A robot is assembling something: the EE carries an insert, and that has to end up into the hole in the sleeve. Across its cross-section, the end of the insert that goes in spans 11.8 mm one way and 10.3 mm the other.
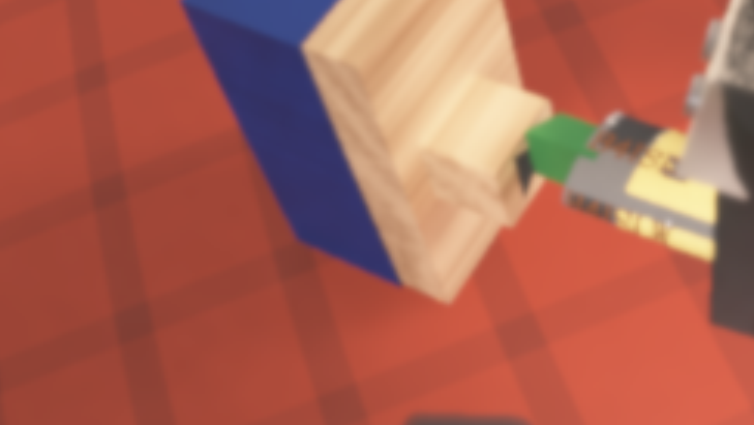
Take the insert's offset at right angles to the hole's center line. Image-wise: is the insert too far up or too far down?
Too far up
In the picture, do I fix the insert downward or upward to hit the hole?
Fix it downward in the picture.
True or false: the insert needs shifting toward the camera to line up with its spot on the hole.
False
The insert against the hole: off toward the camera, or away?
toward the camera
